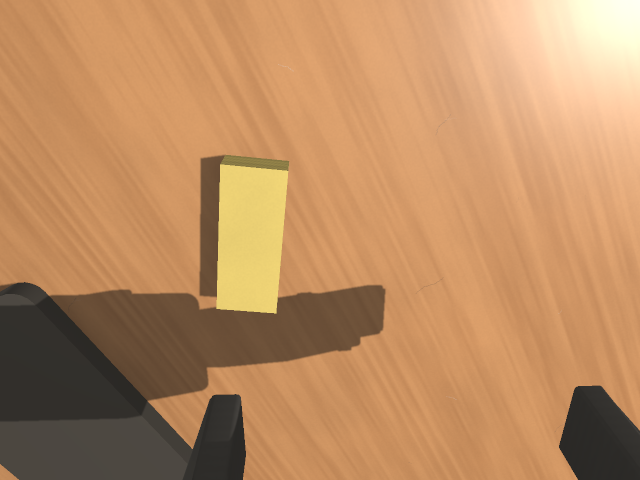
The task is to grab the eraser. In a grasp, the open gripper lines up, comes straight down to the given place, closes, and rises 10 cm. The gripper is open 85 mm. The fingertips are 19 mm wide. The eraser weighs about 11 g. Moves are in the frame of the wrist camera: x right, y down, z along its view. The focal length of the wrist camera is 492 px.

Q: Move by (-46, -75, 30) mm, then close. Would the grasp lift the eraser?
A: Yes.

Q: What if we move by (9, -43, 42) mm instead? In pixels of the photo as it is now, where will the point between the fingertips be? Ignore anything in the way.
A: (412, 253)

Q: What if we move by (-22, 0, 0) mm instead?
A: (320, 421)

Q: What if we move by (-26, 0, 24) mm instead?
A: (310, 393)

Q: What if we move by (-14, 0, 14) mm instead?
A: (350, 404)

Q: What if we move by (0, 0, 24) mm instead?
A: (392, 392)
